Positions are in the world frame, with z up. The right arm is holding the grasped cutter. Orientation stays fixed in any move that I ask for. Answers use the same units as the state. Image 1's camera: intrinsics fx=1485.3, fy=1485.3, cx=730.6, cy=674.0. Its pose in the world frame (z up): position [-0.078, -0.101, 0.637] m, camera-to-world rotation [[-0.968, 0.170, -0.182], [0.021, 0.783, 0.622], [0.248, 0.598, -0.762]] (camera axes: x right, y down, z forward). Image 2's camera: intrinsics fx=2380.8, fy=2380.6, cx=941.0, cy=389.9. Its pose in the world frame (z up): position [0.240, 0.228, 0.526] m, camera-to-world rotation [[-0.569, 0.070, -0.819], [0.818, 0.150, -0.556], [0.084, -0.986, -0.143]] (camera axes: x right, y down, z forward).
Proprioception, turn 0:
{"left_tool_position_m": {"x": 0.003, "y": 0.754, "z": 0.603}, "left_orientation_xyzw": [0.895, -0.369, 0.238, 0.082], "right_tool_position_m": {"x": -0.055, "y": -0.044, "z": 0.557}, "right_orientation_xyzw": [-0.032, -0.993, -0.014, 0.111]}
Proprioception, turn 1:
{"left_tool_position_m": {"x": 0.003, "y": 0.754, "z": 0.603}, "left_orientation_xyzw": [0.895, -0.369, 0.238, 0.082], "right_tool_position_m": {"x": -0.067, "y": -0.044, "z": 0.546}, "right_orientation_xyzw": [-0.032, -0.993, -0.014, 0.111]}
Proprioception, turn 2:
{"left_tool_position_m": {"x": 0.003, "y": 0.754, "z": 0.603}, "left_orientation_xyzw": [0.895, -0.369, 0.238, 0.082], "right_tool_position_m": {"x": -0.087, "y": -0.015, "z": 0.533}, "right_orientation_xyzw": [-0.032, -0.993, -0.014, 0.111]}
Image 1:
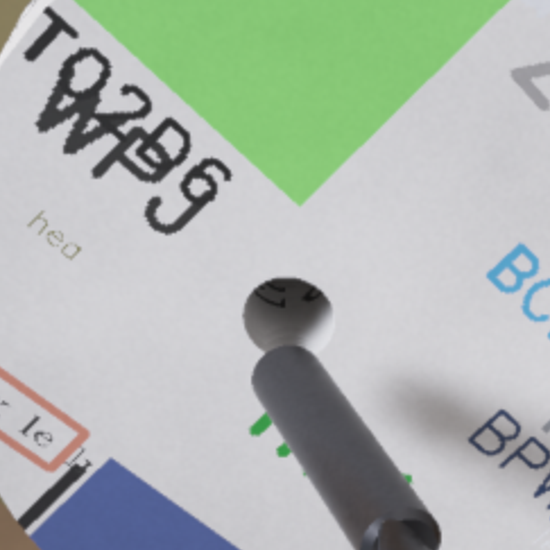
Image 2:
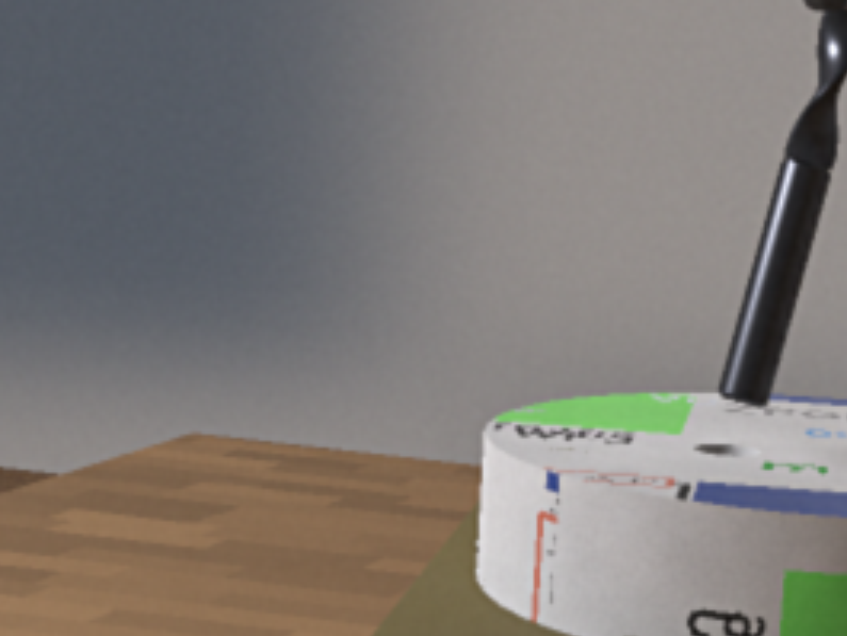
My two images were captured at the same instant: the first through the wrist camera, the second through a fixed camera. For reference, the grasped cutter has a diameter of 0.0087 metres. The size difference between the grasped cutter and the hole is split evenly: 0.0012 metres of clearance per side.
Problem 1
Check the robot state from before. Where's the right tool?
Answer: {"x": -0.087, "y": -0.015, "z": 0.533}
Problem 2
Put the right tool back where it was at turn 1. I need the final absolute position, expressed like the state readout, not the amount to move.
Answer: {"x": -0.067, "y": -0.044, "z": 0.546}
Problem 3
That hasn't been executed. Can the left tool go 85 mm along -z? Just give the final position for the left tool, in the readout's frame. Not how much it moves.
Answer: {"x": 0.003, "y": 0.754, "z": 0.518}
